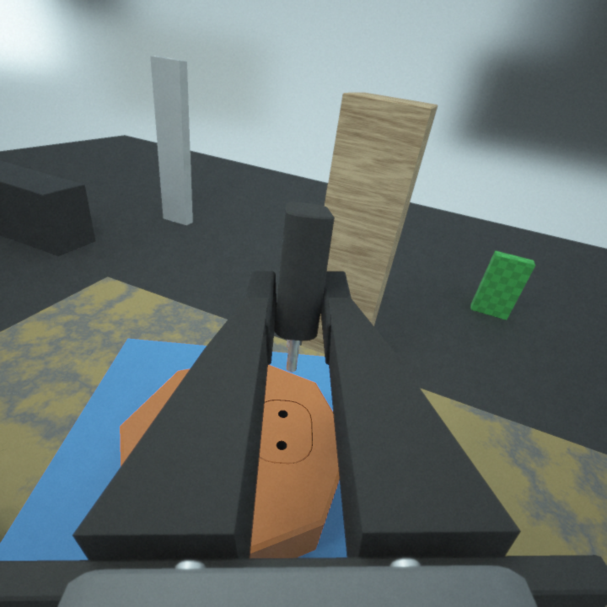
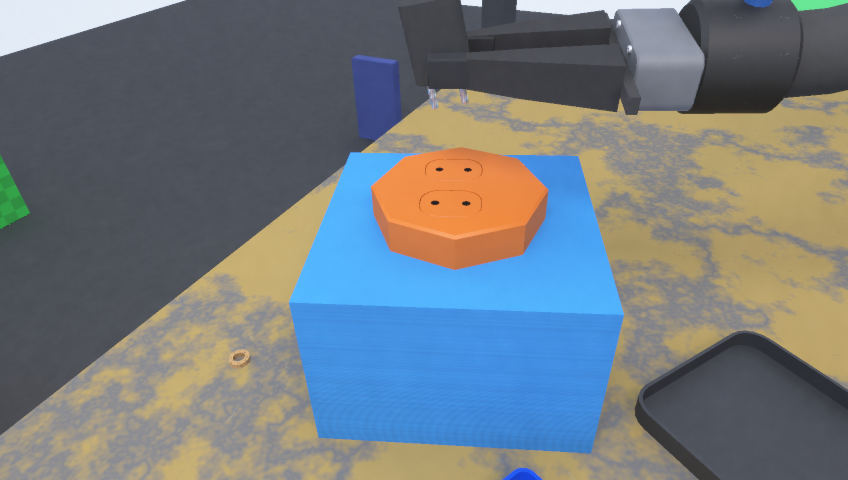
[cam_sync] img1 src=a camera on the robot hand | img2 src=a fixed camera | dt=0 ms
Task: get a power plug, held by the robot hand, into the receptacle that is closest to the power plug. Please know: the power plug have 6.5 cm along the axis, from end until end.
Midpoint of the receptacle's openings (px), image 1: x=282, y=429
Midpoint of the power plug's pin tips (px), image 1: x=291, y=358
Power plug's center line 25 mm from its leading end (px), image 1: x=297, y=306
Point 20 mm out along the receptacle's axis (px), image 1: x=286, y=401
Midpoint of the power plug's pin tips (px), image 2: x=450, y=105
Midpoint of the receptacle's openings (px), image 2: x=453, y=169
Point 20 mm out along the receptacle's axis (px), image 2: x=453, y=142
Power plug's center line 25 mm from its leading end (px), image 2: x=442, y=66
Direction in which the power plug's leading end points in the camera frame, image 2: [0.22, 0.80, 0.56]
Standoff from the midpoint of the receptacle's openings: 45.5 mm
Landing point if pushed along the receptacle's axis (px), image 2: x=450, y=170
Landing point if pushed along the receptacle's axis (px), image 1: x=281, y=425
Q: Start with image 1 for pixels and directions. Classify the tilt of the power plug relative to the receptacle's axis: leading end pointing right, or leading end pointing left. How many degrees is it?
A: 1 degree right
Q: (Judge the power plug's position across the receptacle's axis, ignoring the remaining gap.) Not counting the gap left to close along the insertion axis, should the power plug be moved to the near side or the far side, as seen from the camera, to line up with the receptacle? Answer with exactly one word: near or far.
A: near
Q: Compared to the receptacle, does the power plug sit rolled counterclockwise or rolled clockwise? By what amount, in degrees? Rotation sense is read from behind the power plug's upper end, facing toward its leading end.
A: 0 degrees
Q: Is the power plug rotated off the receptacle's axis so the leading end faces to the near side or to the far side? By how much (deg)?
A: 11 degrees to the near side
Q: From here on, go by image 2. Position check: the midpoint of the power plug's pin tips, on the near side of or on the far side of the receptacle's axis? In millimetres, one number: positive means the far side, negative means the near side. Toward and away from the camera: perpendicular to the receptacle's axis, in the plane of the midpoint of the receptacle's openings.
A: -0.6
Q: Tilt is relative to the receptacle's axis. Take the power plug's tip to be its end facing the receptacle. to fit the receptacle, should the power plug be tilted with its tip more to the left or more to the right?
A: left
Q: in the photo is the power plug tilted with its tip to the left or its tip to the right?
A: right
